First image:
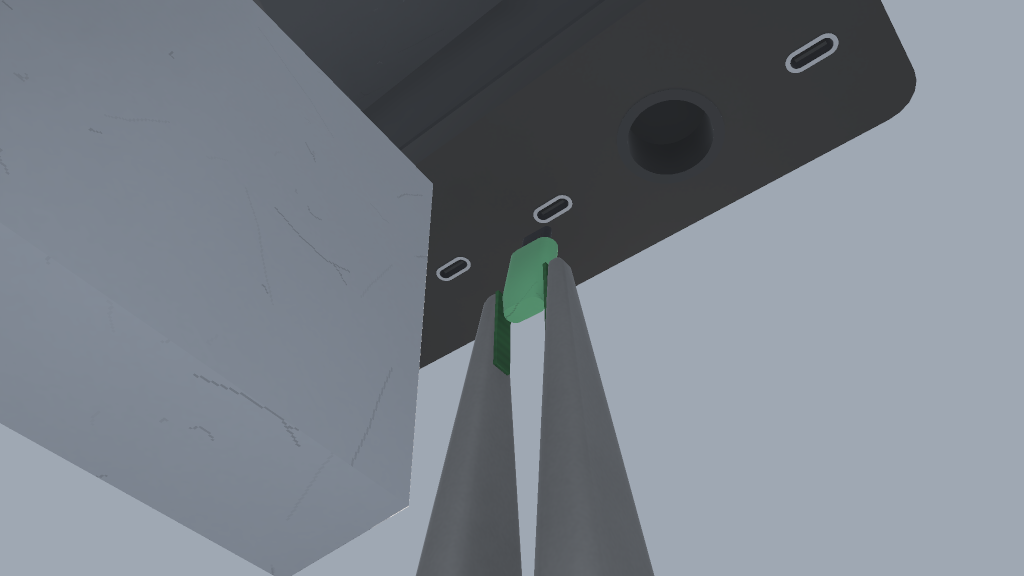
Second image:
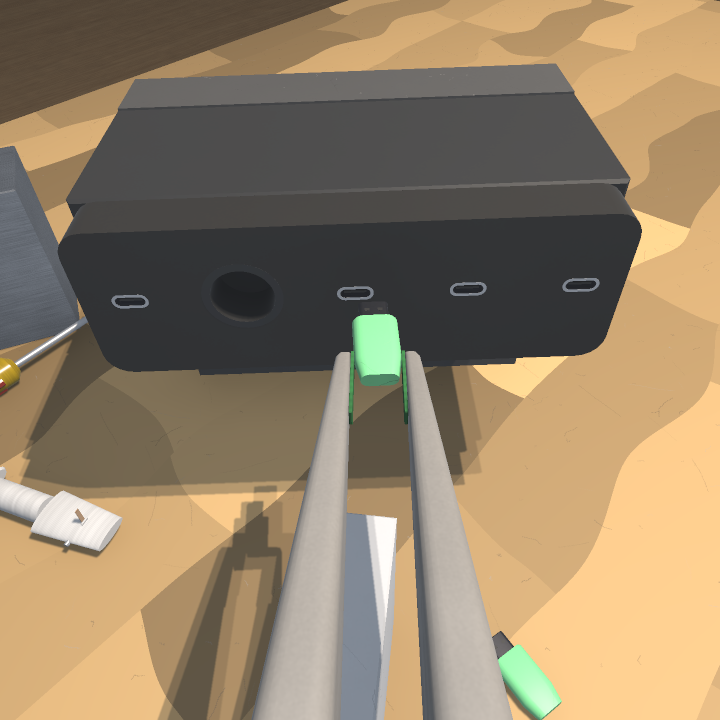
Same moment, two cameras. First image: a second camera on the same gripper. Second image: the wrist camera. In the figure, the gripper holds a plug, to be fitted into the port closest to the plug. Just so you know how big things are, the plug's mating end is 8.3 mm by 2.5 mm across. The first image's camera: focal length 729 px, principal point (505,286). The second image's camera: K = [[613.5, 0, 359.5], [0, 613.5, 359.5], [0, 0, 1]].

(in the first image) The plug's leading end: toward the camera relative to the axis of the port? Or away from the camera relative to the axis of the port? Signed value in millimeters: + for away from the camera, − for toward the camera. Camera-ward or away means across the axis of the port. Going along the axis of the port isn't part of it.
+4
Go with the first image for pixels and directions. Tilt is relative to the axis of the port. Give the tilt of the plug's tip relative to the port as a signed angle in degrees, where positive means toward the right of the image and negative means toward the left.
+3°
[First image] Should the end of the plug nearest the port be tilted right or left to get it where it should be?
left
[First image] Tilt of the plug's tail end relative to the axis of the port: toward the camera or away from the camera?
toward
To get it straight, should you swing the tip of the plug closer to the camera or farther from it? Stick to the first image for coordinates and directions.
closer
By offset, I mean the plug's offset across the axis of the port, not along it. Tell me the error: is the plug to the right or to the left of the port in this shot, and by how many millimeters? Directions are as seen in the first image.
To the left, 3 millimeters
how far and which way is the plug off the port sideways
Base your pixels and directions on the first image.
3 mm left
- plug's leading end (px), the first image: (537,235)
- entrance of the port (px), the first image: (552,209)
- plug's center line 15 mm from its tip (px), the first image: (530,272)
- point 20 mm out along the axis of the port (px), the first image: (549,260)
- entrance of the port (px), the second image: (355,293)
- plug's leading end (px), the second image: (372,304)
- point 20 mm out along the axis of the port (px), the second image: (356,340)
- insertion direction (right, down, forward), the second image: [-0.02, -0.71, 0.70]
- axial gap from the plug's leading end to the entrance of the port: 6 mm
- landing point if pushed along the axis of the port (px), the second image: (371,290)
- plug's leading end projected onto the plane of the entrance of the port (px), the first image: (538,220)
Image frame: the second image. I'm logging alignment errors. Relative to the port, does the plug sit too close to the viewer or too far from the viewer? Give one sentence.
It sits too close to the viewer.
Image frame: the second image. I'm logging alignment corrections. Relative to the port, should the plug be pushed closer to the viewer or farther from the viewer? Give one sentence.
It should be pushed farther from the viewer.
